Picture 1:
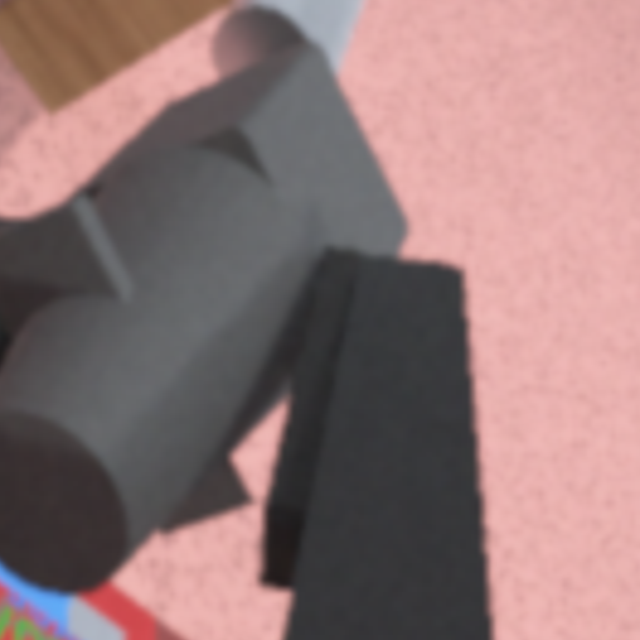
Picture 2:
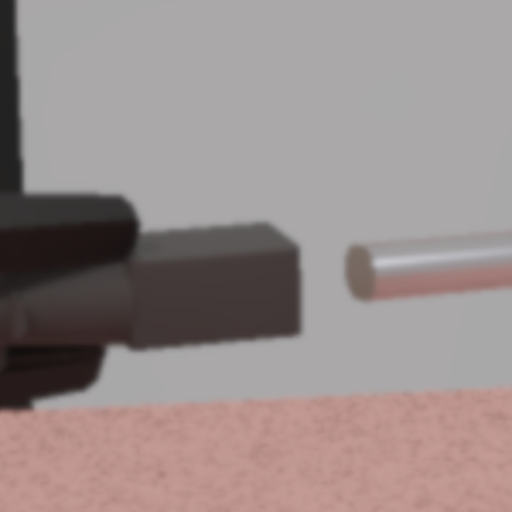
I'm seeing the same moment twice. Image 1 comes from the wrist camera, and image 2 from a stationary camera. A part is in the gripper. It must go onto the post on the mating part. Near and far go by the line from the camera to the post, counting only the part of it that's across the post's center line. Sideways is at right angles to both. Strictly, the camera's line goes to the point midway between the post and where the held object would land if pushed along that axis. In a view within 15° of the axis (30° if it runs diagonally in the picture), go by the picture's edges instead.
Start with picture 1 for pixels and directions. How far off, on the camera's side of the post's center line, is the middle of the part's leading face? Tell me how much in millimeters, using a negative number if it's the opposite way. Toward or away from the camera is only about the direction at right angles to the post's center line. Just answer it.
-1.6

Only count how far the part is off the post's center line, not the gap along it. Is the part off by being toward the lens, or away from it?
Away from the lens, 1.6 mm.

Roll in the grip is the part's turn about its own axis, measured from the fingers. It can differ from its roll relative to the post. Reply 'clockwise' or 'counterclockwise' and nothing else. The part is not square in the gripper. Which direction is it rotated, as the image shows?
counterclockwise

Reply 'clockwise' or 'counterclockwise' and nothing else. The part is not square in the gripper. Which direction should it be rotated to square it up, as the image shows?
clockwise

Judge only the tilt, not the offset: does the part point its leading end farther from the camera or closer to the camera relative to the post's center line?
Farther

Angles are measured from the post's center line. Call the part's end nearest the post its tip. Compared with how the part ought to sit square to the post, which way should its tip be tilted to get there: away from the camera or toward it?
Toward it

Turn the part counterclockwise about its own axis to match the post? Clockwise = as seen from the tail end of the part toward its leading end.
Yes

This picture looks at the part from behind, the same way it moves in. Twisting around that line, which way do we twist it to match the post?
Counterclockwise.

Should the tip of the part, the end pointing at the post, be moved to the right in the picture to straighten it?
No
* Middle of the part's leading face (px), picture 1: [287, 168]
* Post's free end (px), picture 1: [270, 69]
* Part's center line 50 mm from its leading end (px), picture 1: [49, 493]
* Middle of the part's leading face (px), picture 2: [285, 278]
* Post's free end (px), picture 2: [360, 273]
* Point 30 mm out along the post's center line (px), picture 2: [146, 292]
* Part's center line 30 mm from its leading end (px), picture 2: [57, 297]
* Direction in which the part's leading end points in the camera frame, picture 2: [0.94, -0.06, 0.34]
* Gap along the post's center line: 12.3 mm
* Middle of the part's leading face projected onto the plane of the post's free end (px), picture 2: [372, 270]
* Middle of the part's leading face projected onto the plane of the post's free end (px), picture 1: [310, 107]
